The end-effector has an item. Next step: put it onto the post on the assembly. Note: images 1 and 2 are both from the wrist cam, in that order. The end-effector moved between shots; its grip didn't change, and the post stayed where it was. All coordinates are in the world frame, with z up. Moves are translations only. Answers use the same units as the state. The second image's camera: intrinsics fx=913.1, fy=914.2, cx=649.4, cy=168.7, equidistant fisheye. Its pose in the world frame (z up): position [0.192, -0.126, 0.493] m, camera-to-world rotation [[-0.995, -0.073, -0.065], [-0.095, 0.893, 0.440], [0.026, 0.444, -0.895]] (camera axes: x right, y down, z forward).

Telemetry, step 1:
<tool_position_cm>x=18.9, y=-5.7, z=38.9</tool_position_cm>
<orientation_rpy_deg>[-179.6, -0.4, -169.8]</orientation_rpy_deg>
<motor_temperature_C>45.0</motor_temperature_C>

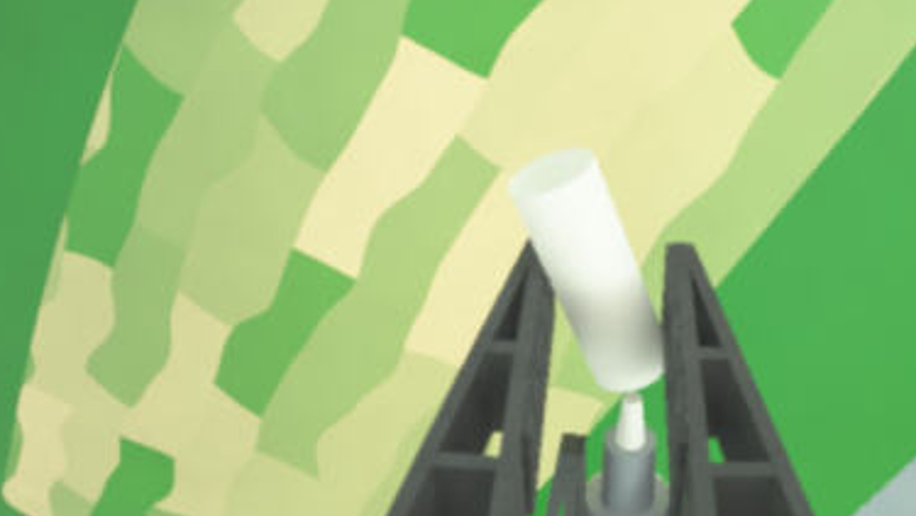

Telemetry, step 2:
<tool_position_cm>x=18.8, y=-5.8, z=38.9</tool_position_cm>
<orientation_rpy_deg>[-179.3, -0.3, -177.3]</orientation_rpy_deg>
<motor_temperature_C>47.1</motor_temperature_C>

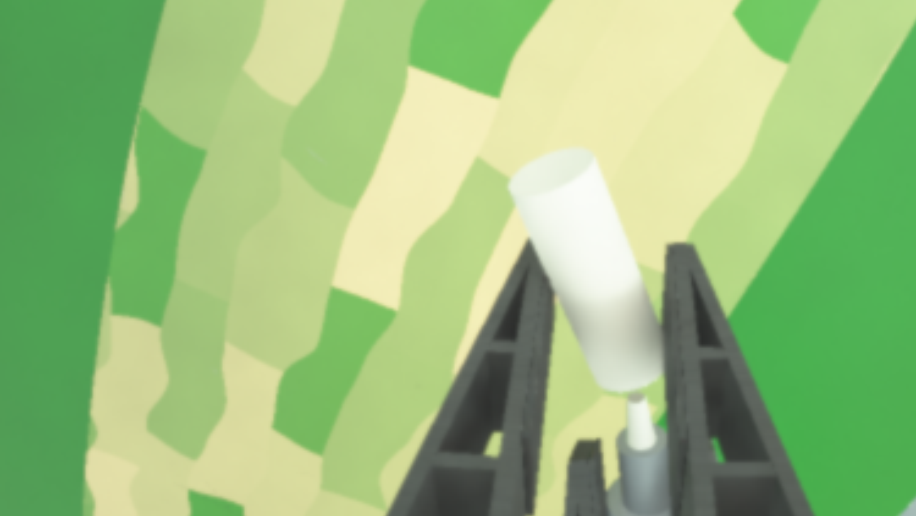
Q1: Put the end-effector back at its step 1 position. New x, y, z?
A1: x=18.9, y=-5.7, z=38.9
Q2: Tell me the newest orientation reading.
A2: [-179.3, -0.3, -177.3]
